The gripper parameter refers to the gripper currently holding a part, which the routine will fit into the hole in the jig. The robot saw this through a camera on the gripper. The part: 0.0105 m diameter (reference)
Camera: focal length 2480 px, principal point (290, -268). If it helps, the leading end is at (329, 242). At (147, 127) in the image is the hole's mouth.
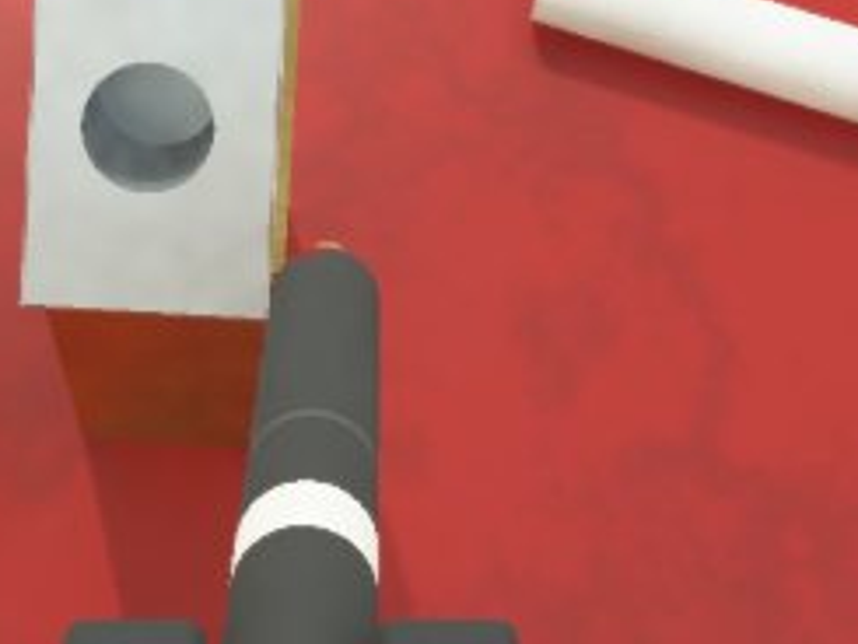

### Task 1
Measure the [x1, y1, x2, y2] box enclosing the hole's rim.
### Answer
[81, 62, 214, 193]
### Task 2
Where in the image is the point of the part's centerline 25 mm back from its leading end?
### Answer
(323, 321)
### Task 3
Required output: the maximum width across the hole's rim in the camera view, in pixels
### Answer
134 px
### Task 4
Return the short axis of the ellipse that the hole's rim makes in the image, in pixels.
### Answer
130 px
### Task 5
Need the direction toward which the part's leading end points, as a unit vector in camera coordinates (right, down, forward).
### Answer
[0.04, -0.09, 0.99]
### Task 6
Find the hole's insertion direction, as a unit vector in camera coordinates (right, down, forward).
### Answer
[0.02, -0.09, 1.00]
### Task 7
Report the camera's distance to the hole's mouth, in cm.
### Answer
27.0 cm
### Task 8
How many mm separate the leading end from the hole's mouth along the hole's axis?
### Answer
Hard to tell when looking along the axis: probably 0 to 17 mm. A look from the side would help.
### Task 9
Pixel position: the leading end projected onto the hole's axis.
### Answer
(140, 152)
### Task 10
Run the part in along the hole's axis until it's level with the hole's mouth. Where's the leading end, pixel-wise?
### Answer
(329, 213)
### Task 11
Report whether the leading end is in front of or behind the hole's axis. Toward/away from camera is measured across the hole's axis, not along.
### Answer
behind
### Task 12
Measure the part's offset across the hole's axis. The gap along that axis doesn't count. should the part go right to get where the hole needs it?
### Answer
no
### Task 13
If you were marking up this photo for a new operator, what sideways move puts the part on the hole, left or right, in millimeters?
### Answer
Left, 20.6 mm
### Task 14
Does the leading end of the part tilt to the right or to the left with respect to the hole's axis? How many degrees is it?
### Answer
right, 1°
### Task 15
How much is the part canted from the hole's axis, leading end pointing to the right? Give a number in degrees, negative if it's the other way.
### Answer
1
